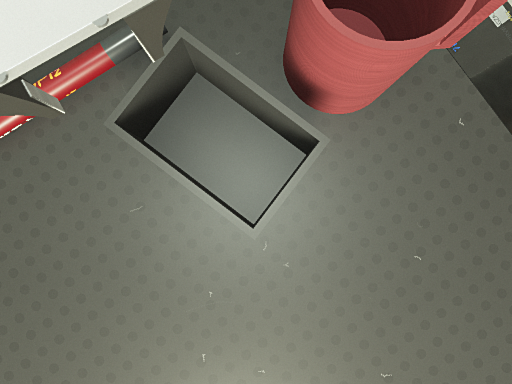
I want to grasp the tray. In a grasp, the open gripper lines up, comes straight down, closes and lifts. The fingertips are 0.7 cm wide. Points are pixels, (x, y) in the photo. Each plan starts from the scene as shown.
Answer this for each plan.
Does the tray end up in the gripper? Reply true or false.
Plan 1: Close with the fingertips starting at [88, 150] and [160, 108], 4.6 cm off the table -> true
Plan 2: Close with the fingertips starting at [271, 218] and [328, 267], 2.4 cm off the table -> false
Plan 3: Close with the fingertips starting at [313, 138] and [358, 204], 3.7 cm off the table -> false
